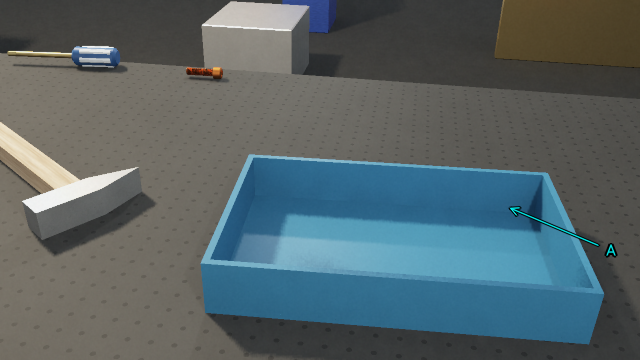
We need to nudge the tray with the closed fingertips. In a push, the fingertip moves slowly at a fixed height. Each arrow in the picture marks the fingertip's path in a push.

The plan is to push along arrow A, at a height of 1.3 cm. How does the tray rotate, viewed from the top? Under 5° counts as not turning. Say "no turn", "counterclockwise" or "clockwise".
counterclockwise
